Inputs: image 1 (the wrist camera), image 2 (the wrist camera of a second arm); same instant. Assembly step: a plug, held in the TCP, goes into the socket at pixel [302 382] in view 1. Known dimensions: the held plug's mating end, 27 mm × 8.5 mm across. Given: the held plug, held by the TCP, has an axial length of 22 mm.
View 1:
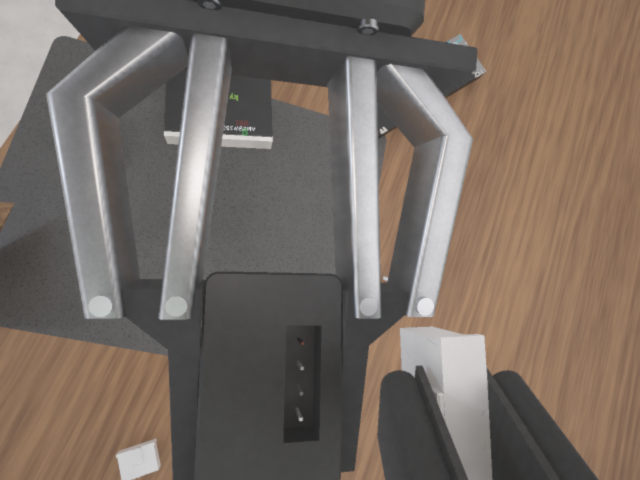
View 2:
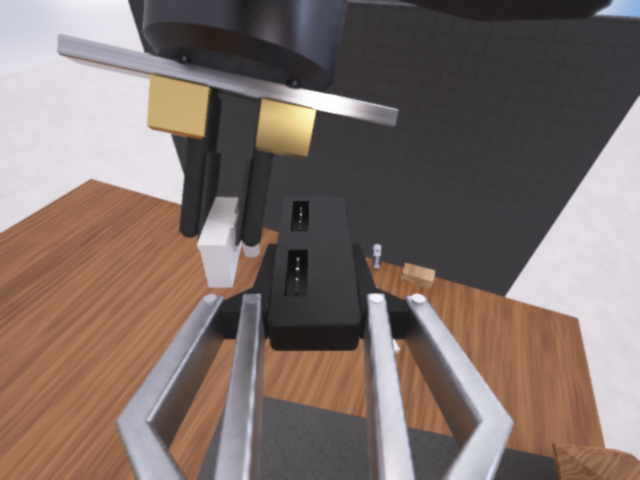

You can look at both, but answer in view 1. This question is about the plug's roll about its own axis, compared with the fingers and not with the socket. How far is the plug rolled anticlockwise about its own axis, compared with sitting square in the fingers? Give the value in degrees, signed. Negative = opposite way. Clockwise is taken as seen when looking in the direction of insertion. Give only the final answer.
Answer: 1

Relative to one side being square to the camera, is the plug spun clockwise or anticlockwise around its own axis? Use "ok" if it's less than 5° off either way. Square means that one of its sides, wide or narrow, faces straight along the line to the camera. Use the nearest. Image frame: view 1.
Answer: Anticlockwise

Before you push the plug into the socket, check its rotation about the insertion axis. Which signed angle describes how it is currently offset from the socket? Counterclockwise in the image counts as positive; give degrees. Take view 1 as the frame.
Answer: +2°

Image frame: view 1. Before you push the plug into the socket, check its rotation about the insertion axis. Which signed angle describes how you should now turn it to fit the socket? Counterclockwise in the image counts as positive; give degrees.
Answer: -2°

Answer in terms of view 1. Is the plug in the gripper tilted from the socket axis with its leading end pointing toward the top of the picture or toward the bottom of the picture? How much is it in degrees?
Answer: 1° down
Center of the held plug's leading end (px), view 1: [418, 383]
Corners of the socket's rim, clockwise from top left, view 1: [286, 325], [321, 325], [319, 440], [283, 443]
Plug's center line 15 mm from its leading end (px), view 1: [449, 403]
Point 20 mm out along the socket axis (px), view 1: [320, 413]
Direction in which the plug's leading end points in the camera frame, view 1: [-0.16, 0.11, 0.98]
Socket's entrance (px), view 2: [297, 271]
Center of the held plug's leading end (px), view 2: [227, 262]
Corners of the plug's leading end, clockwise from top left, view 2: [222, 240], [242, 240], [232, 288], [209, 288]
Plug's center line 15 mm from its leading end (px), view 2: [222, 233]
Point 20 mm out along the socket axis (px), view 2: [295, 232]
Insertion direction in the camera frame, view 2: [0.00, 0.78, 0.62]
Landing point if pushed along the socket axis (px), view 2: [229, 271]
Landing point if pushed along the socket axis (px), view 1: [409, 378]
